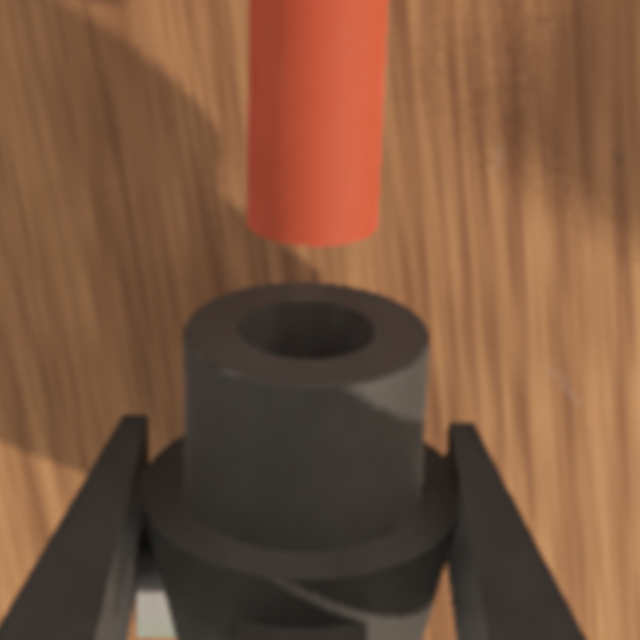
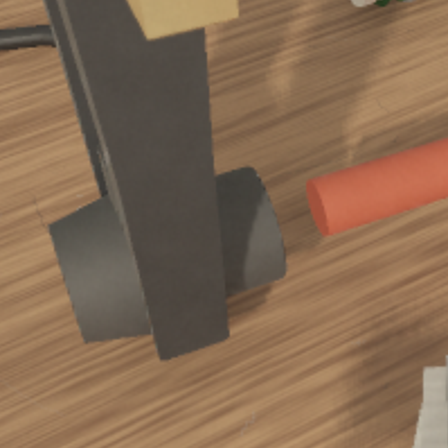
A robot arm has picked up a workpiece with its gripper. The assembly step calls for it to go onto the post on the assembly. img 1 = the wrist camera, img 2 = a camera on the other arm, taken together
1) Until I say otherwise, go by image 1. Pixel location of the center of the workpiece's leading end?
(307, 329)
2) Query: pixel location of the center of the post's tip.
(311, 221)
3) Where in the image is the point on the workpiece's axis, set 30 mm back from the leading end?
(299, 606)
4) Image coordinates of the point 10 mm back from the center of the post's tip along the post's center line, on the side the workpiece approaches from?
(308, 324)
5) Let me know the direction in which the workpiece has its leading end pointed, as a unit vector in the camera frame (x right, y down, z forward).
[0.03, -0.93, -0.37]
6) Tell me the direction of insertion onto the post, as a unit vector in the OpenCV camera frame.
[0.03, -0.93, -0.37]
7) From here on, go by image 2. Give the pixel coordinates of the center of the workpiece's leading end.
(266, 221)
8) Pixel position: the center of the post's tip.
(317, 208)
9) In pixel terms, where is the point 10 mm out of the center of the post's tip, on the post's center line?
(268, 223)
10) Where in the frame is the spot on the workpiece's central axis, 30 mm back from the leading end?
(109, 270)
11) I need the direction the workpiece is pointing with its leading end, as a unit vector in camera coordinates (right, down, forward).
[0.90, -0.28, 0.34]
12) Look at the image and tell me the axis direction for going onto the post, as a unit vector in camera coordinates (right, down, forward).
[0.90, -0.28, 0.34]
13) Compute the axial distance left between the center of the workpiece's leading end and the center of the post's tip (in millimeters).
10.2 mm
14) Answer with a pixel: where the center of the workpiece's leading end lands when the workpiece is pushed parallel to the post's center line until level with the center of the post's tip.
(316, 206)
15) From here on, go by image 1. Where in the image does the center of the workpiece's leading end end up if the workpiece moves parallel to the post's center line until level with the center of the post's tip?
(310, 223)
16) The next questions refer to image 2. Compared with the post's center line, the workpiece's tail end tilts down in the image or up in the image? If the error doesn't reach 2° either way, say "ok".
ok
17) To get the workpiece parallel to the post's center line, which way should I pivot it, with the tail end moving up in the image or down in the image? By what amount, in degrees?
0°
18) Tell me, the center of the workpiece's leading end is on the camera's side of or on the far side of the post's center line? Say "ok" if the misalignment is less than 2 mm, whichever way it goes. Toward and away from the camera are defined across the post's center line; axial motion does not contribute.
ok
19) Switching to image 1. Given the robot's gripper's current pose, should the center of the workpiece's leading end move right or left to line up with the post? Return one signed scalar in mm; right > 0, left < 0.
0.2
